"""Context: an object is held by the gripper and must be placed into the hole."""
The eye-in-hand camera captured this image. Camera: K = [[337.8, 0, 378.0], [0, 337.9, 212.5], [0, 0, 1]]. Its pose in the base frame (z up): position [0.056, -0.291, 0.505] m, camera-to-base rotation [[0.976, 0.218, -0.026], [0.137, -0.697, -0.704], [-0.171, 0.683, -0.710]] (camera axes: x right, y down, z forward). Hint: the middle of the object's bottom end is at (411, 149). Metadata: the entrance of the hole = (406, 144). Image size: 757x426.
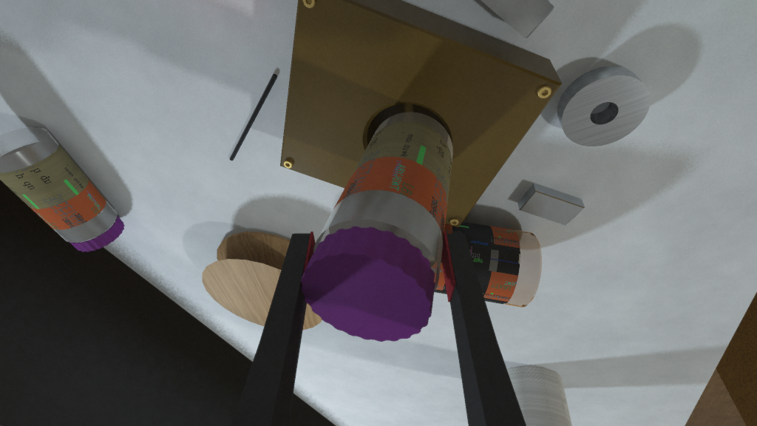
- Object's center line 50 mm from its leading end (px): (395, 201)
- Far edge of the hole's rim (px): (400, 176)
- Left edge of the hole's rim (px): (366, 136)
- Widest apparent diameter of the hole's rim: 83 px
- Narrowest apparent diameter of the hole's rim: 71 px
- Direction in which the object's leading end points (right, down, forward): [0.22, -0.60, 0.77]
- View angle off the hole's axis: 33 deg
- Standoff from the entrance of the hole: 2.4 mm
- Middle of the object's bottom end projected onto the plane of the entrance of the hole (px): (412, 147)
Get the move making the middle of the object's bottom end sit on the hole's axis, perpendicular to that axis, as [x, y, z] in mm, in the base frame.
[-3.6, 1.2, 0.0]
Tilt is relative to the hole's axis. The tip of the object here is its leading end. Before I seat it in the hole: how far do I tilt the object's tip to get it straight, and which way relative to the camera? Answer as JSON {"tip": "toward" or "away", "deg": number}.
{"tip": "toward", "deg": 5}
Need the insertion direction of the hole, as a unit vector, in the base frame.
[0.00, 0.00, -1.00]
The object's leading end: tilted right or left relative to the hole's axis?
Right
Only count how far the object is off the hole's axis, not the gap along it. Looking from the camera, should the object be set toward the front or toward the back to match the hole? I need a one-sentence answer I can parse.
It should be set toward the front.
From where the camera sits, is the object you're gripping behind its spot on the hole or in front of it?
Behind
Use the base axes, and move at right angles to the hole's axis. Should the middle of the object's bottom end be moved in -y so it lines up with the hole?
No
